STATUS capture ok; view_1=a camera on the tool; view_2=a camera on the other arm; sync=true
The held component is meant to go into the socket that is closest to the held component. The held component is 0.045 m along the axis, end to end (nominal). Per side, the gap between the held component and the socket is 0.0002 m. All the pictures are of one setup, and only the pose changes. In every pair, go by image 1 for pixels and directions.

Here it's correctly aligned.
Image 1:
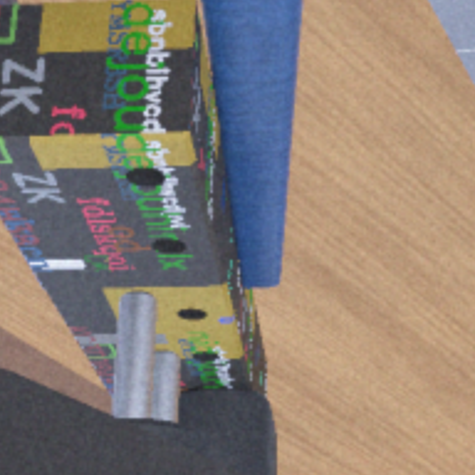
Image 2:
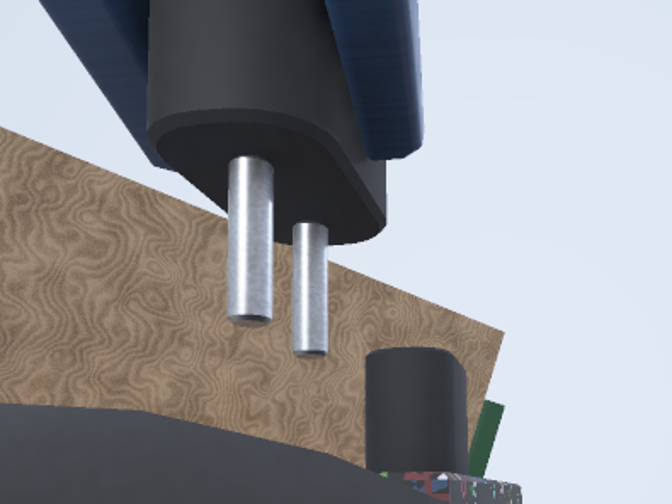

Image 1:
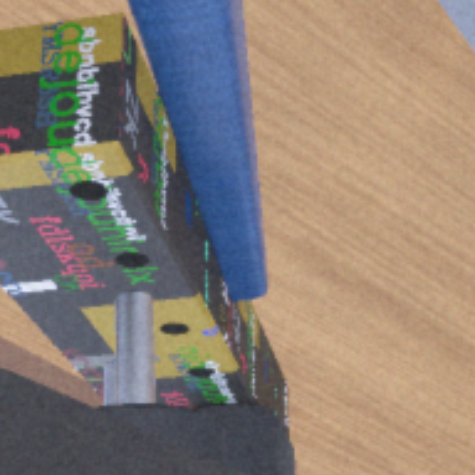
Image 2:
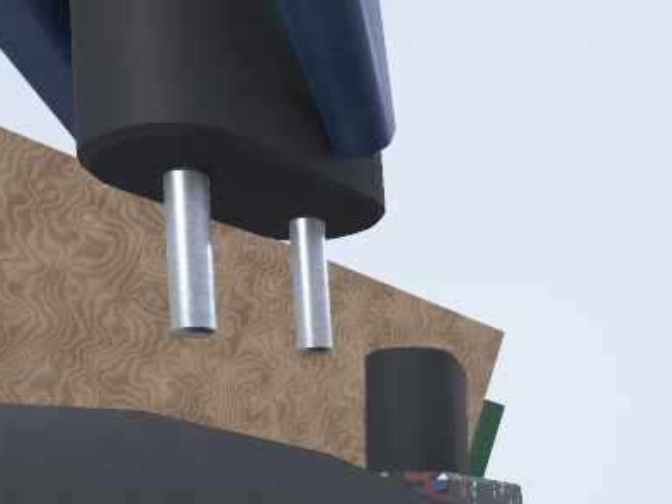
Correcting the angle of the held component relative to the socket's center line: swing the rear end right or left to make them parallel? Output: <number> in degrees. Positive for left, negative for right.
2

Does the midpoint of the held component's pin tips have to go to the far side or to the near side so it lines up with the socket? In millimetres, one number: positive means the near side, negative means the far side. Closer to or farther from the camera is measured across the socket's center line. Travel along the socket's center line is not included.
-1
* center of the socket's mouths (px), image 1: x=111, y=227
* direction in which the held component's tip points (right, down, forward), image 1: [-0.06, -0.89, 0.46]
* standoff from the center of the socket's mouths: 15 mm
